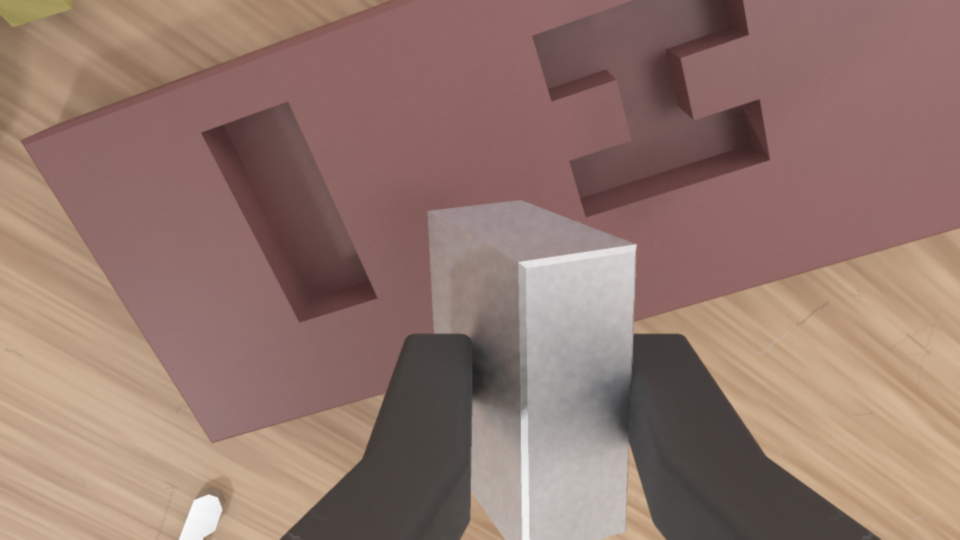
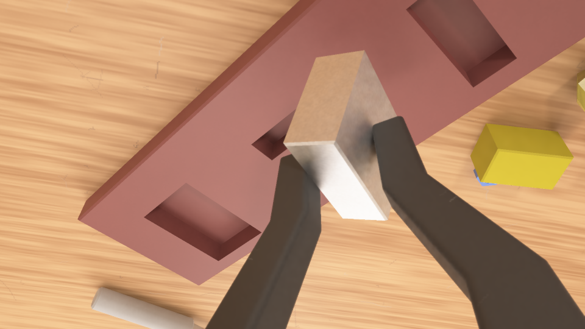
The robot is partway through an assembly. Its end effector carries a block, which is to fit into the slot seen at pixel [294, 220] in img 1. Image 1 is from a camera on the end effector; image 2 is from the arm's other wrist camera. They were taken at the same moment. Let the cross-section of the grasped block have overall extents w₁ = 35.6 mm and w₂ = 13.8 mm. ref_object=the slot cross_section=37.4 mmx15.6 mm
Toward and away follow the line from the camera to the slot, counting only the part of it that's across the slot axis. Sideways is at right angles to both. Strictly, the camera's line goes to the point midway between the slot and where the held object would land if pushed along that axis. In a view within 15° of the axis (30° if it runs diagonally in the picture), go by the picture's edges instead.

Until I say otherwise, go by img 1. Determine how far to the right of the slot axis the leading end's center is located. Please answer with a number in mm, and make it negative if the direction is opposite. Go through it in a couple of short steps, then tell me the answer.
Leading end at (477, 325), slot at (294, 220)
Gap along the axis ≈ 24.1 mm
Pushed straight in, it lands at (478, 256)
Its miss has a component of 186.9 px right
Scale that way ≈ 5.83 px/mm
Offset = 186.9 / 5.83 = 32.1 mm
Answer: +32.1
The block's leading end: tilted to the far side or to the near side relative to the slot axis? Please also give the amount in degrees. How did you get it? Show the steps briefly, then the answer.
Leading end at (477, 325)
20 mm back along its center line: (542, 380)
If it were straight, that would be at (477, 410)
The difference has a component of 38.1 px to the near side
At about 7.16 px/mm, that's 38.1 / 7.16 = 5.3 mm
Its rear end leans asin(5.3 / 20) = 15° that way, so its leading end points to the far side
Answer: 15 deg to the far side
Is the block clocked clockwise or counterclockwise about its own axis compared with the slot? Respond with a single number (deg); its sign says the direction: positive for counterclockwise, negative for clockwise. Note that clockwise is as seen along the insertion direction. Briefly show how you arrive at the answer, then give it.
Across its leading end, its midline runs from (436, 333) to (517, 318)
Matched to the slot, that would run from (439, 346) to (515, 305)
So it's rolled about 19° clockwise
Answer: -19
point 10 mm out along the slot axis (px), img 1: (279, 243)
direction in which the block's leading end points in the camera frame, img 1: [-0.39, -0.26, 0.89]
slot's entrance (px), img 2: (463, 34)
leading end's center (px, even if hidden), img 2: (365, 98)
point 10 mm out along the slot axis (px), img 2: (471, 50)
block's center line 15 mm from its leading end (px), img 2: (352, 141)
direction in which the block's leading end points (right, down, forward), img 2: [0.30, -0.83, 0.48]
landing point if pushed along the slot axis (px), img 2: (357, 55)
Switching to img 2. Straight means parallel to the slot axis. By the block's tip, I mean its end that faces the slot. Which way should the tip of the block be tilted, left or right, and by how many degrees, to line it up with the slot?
Left, 23 degrees
